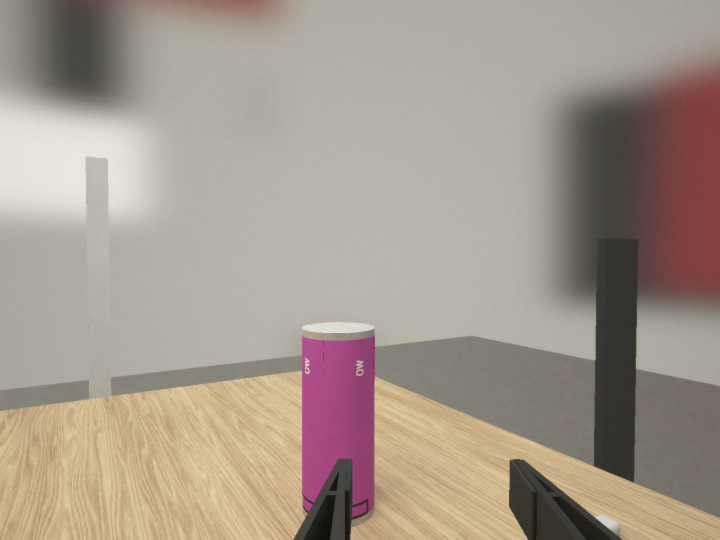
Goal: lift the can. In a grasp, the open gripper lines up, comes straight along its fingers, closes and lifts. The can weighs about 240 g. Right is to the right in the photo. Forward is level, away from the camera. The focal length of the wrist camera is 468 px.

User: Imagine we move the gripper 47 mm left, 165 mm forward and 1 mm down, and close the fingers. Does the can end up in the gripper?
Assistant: No

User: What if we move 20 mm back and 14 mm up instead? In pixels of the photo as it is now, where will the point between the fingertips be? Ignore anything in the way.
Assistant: (440, 468)

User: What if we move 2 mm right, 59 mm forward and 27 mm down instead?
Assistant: (414, 479)
